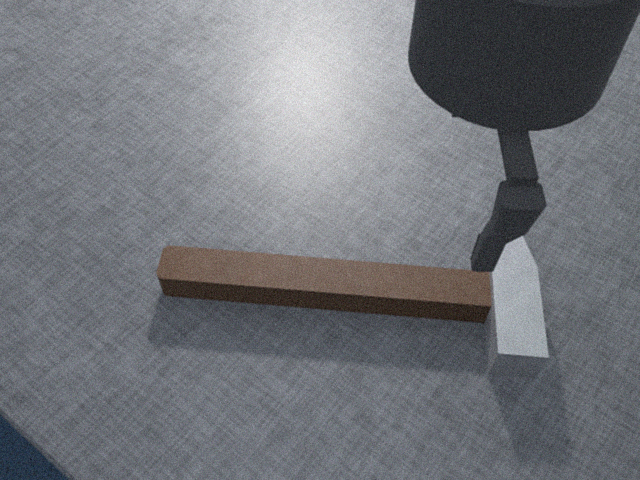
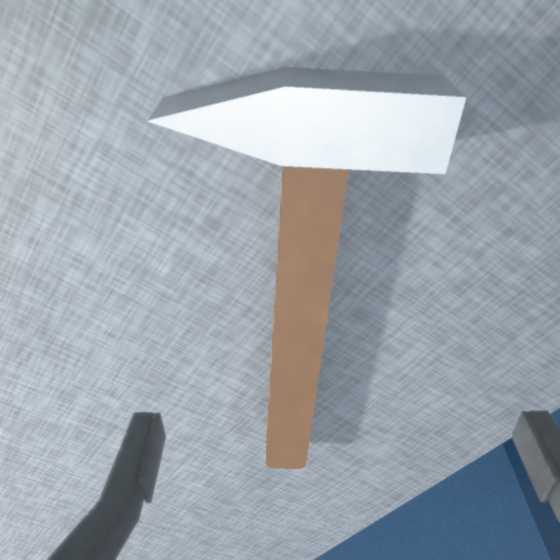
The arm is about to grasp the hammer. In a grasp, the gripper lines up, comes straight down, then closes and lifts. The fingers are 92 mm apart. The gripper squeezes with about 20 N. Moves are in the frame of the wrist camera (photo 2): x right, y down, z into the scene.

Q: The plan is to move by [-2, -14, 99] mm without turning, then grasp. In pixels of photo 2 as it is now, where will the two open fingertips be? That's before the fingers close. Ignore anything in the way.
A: [210, 330] and [409, 329]

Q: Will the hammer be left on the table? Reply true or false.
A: true
